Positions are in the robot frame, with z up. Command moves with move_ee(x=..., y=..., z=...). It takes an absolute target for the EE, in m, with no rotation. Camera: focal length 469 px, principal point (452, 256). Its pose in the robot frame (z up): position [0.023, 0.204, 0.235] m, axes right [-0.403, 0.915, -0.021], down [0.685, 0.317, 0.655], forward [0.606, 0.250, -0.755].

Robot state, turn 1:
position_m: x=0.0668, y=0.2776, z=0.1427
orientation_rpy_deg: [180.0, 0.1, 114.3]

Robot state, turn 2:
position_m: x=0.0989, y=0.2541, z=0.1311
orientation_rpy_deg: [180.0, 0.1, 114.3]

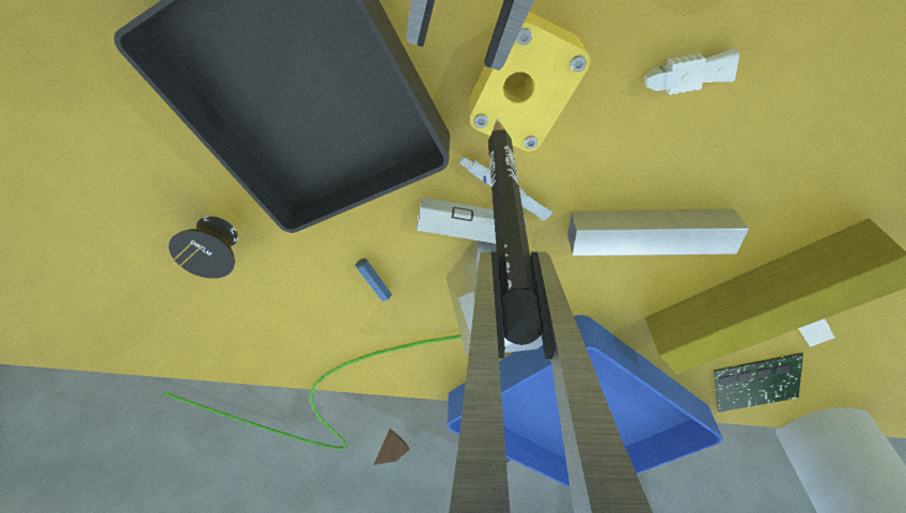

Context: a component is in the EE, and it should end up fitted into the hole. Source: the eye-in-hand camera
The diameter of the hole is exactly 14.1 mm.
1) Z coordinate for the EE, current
0.1311

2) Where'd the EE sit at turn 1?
x=0.0668, y=0.2776, z=0.1427

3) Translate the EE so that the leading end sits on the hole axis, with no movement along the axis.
move_ee(x=0.0877, y=0.2603, z=0.1311)
